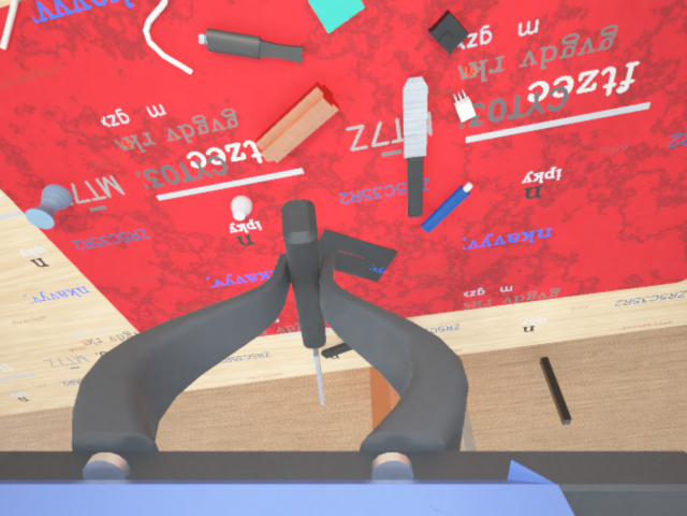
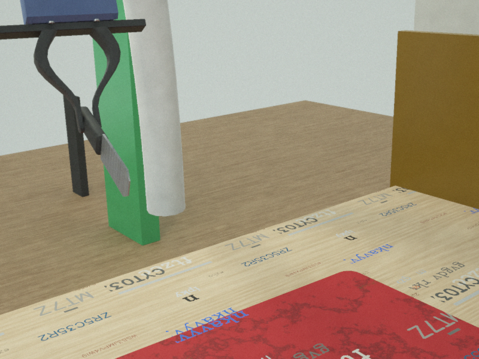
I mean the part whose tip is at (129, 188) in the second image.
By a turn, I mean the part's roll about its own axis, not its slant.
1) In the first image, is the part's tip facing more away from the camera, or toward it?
away

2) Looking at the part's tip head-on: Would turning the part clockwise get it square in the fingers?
no
